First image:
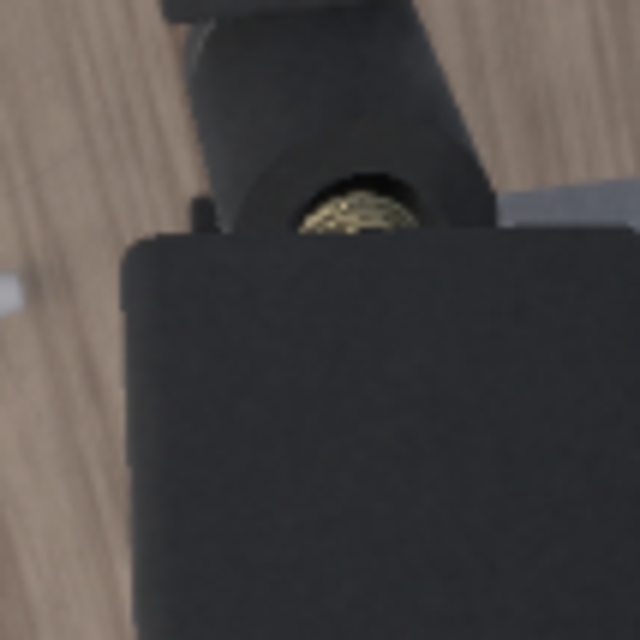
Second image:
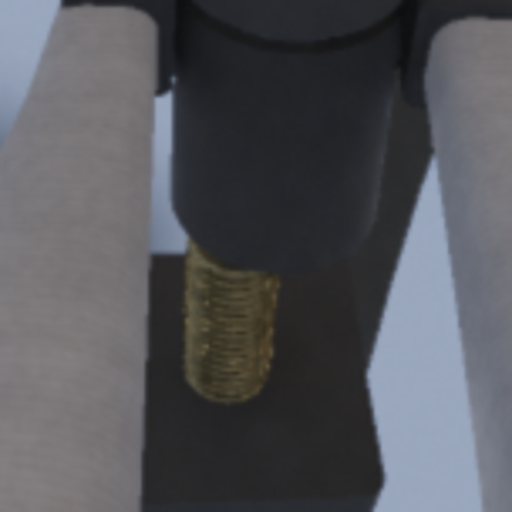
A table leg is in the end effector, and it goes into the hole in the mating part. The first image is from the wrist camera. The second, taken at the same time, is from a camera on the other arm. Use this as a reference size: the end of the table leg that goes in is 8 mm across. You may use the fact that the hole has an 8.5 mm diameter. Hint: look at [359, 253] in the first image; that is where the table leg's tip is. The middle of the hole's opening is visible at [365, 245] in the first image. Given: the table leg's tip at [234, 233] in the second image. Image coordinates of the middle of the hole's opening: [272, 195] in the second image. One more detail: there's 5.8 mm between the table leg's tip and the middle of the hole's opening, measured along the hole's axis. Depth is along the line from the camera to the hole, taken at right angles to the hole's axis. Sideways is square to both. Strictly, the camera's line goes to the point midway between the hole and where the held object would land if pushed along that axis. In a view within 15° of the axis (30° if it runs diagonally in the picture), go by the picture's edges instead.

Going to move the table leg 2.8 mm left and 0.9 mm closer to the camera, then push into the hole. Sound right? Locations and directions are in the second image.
No. That move goes the wrong way. Tilt the table leg's rear end 7 degrees closer to the camera, pivoting on its leading end. Move the table leg 2.8 mm right and 0.9 mm closer to the camera. Then slide it straight in.
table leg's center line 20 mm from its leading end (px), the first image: [374, 446]
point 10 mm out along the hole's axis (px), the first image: [393, 328]
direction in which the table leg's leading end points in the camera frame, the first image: [0.05, -0.68, 0.73]
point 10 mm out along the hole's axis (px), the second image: [265, 279]
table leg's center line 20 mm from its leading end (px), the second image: [225, 363]
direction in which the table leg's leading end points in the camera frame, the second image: [-0.03, -0.74, -0.67]
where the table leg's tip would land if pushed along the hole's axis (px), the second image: [237, 183]
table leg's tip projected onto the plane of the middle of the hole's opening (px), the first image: [343, 206]
